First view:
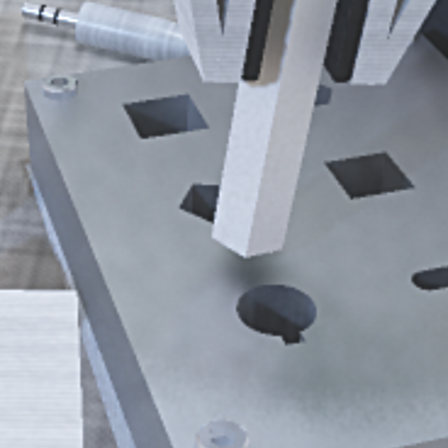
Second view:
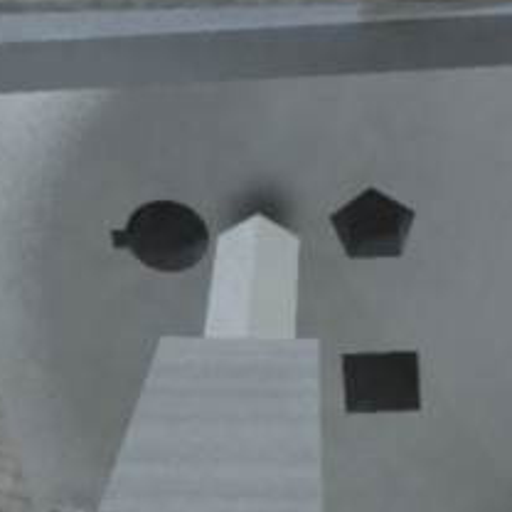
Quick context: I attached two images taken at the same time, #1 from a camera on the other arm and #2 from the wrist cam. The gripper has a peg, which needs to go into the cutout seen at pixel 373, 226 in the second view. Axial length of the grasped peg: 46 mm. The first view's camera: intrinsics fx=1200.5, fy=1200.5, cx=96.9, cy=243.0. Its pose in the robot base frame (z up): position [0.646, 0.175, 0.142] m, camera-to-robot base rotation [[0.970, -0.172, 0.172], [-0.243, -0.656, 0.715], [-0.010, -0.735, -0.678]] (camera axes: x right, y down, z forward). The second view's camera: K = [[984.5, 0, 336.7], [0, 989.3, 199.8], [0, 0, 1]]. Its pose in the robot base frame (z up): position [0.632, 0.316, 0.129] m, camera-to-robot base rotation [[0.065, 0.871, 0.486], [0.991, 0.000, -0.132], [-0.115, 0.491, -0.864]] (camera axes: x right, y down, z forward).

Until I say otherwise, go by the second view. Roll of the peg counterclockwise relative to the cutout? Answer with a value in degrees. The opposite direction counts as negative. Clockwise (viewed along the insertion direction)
-5.4

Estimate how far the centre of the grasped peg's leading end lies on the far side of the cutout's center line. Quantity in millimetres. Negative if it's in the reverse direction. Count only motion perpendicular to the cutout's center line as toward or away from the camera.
1.8

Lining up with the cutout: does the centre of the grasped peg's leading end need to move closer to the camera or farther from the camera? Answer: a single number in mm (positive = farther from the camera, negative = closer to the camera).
-1.8

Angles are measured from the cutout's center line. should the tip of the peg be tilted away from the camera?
yes
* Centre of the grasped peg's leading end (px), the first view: (247, 236)
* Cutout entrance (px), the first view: (214, 201)
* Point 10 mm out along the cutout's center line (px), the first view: (216, 145)
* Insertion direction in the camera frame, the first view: [0.03, 0.80, 0.60]
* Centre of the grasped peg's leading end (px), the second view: (258, 247)
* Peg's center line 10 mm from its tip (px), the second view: (253, 302)
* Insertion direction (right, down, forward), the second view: [0.01, -0.49, 0.87]
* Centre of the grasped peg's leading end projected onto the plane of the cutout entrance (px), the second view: (261, 232)
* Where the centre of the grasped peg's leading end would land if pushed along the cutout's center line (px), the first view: (246, 256)

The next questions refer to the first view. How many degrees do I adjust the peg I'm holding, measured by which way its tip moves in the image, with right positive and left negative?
7.0°

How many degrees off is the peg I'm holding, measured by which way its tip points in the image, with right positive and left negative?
-7.0°
